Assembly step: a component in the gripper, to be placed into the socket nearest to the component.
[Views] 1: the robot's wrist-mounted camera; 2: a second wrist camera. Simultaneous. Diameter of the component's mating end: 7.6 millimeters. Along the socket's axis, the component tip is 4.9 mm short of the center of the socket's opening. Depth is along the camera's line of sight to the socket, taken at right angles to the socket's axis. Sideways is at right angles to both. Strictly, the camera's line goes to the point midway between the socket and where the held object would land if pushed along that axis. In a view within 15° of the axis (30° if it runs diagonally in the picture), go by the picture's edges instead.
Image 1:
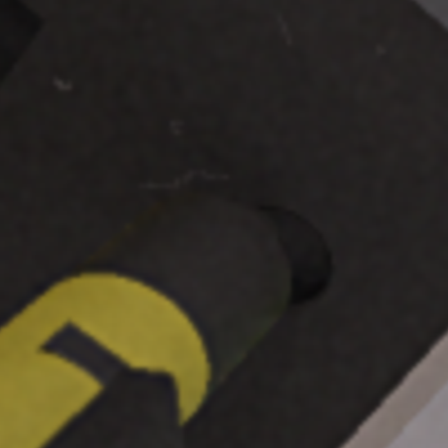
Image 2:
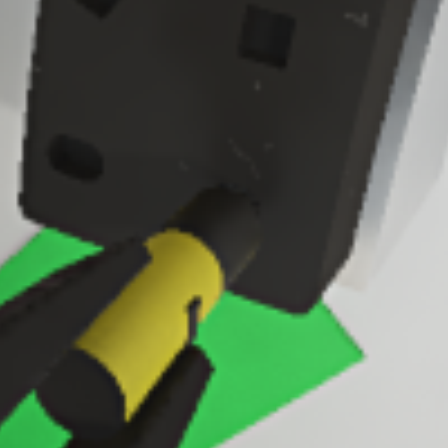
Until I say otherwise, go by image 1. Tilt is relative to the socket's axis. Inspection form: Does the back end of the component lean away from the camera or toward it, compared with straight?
The back end leans 2° toward the camera.

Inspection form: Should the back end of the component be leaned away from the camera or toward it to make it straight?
The back end should be leaned 2° away from the camera.

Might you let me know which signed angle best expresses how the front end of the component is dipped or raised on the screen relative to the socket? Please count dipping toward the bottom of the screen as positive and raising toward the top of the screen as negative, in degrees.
-2°
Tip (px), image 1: [238, 241]
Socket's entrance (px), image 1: [276, 259]
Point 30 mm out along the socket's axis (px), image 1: [90, 430]
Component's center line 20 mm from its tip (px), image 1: [123, 351]
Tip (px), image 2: [236, 212]
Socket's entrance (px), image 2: [231, 211]
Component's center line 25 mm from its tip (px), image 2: [167, 288]
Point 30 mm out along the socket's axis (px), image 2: [145, 294]
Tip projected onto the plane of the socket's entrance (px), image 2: [248, 200]
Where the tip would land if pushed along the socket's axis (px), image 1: [264, 219]
